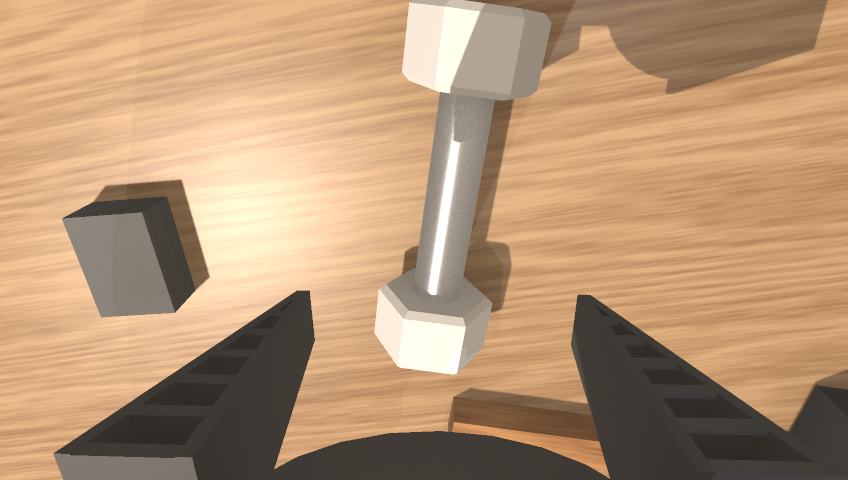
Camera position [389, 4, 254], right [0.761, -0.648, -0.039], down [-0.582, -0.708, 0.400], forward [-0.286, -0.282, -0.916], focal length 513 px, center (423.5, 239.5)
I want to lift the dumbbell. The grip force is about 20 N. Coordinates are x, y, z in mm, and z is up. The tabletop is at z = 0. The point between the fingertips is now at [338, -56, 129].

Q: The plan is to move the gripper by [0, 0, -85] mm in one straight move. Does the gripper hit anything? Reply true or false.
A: false
